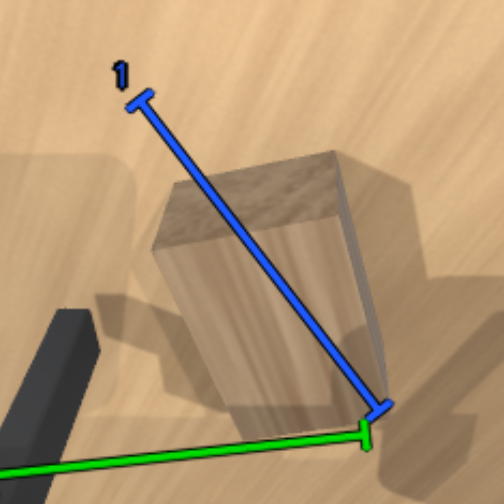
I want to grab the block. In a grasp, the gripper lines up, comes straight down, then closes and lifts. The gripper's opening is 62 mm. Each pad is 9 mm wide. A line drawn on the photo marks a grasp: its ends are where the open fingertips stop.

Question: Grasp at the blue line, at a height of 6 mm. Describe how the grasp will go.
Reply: It's held firmly, and lifts cleanly.
